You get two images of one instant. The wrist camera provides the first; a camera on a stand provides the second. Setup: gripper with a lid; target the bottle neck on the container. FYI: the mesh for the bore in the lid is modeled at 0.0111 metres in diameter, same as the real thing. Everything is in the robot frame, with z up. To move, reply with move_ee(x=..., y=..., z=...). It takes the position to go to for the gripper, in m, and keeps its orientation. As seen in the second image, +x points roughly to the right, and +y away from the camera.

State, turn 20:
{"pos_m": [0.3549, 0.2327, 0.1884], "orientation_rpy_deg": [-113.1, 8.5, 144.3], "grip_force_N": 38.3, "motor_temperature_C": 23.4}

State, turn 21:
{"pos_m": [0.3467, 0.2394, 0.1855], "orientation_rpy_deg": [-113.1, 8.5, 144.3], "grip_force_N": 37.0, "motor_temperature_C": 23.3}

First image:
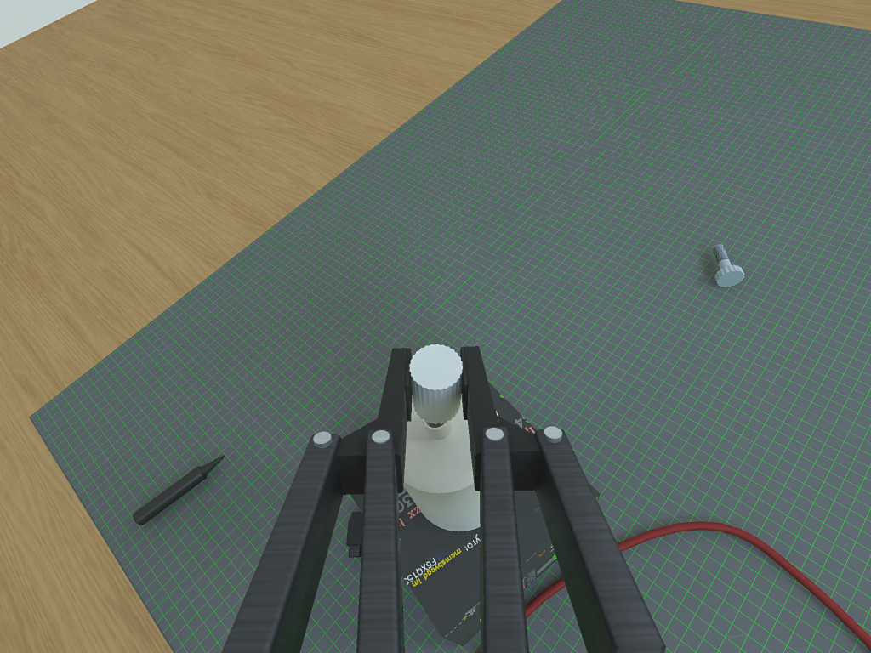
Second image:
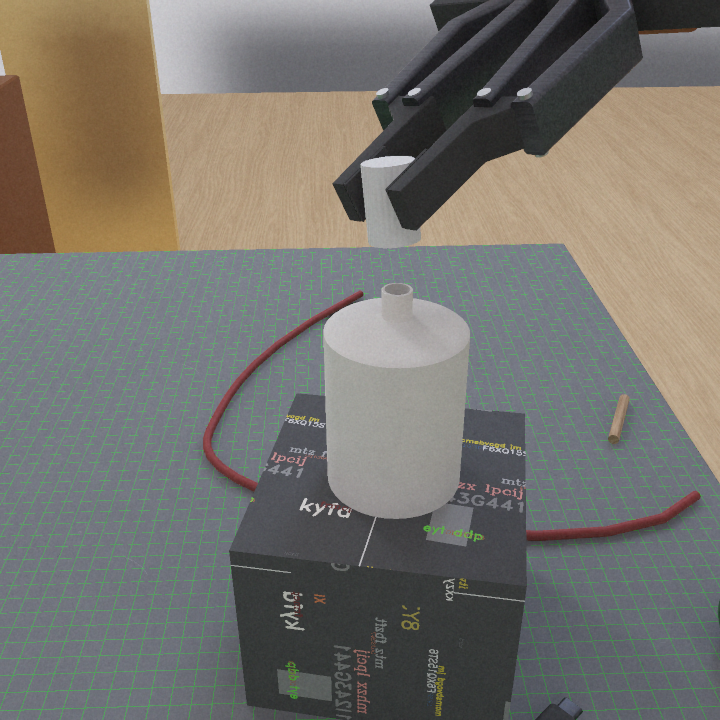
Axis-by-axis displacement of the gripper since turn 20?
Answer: [-0.0082, 0.0067, -0.0029]

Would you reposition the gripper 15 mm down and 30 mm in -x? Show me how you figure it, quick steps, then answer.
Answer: Now at [0.3467, 0.2394, 0.1855]
Move by [-0.0300, 0.0000, -0.0150]
x: 0.3467 - 0.0300 = 0.3167
y: 0.2394 + 0.0000 = 0.2394
z: 0.1855 - 0.0150 = 0.1705
Final answer: move_ee(x=0.3167, y=0.2394, z=0.1705)

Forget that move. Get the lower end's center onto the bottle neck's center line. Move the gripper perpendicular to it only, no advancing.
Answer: move_ee(x=0.3482, y=0.2364, z=0.1855)
